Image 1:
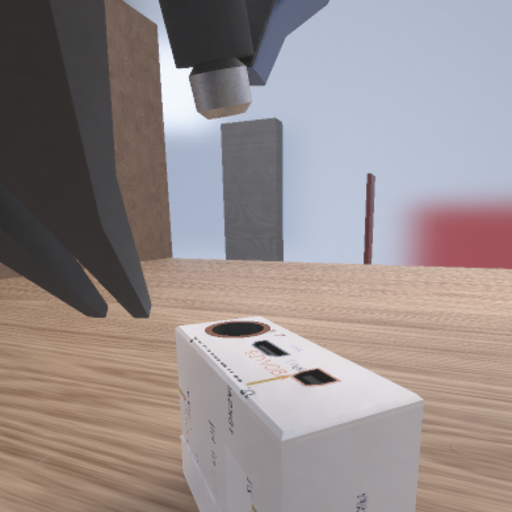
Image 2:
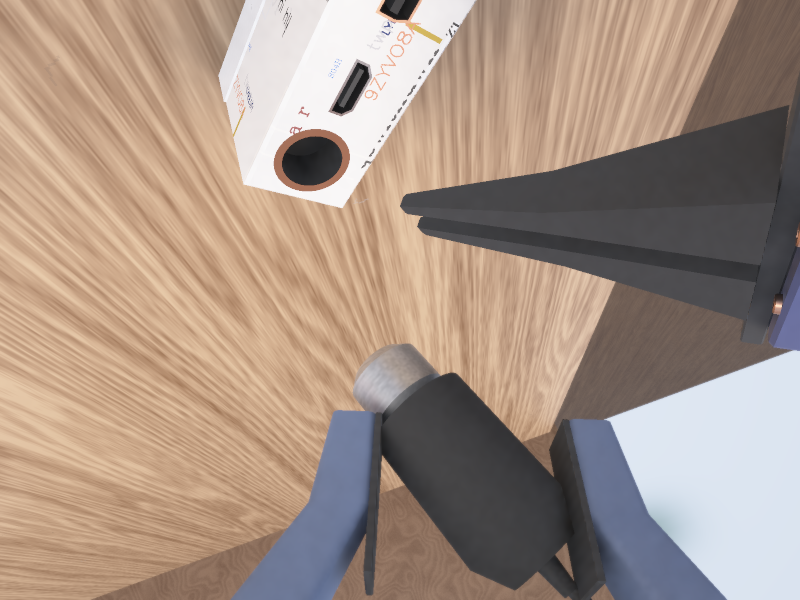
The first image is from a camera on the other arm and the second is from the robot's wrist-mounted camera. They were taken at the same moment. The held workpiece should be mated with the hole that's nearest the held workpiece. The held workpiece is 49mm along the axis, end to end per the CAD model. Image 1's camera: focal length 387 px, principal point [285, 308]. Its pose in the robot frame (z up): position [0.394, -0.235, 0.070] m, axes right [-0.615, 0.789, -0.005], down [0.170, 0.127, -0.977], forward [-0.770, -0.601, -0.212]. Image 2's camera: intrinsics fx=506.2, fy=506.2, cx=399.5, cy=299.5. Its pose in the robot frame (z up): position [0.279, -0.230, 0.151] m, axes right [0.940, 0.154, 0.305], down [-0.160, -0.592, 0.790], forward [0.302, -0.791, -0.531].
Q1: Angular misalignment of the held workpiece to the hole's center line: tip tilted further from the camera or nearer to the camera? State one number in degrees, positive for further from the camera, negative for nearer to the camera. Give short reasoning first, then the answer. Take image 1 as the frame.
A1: If it were straight, the held workpiece would be seen about 104° from end-on
It's seen about 87° from end-on
Its back end leans 104 - 87 = 17° nearer to the camera, so its tip points further from the camera
So: 17
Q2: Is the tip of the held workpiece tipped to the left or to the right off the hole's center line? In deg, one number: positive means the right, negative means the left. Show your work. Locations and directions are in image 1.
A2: Tip at [226, 115]
20 mm back along its center line: [209, 35]
If it were straight, that would be at [224, 41]
The difference has a component of 13.8 px to the left
At about 3.58 px/mm, that's 13.8 / 3.58 = 3.9 mm
Its back end leans asin(3.9 / 20) = 11° that way, so its tip points to the right
So: 11
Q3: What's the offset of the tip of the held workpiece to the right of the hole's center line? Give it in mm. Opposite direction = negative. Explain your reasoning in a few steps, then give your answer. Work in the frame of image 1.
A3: Tip at [226, 115], hole at [237, 328]
Gap along the axis ≈ 66.4 mm
Pushed straight in, it lands at [233, 328]
Its miss has a component of 4.0 px to the left
Scale that way ≈ 2.99 px/mm
Offset = 4.0 / 2.99 = 1.3 mm
So: -1.3
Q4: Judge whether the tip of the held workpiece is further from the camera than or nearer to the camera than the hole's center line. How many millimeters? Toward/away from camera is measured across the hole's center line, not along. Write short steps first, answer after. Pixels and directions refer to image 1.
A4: Image 1: tip at [226, 115], hole at [237, 328]
Image 2: tip at [377, 363], hole at [312, 161]
Let g be the gap along the axis, d the offset away from image 1's camera, and s the offset to the right in image 1
s ≈ -1.3 mm
In image 1 it looks 64.4 mm out along the axis: 0.97 g + 0.26 d = 64.4
In image 2 it looks -0.3 mm across the axis (right is positive): -0.87 d - 0.5 s = -0.3
Solving: g = 66.1 mm, d = 1.1 mm
So: further, 1.1 mm
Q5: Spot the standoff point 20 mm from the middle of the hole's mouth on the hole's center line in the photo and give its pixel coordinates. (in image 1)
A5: [236, 269]
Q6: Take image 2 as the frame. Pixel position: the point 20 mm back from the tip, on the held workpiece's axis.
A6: [436, 433]
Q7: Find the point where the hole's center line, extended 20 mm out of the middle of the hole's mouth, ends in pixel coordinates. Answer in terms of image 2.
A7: [328, 210]
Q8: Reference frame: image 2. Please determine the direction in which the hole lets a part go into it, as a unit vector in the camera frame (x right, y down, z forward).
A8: [-0.31, -0.79, 0.53]
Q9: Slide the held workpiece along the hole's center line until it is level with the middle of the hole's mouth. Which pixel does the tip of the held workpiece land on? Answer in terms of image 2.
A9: [313, 166]
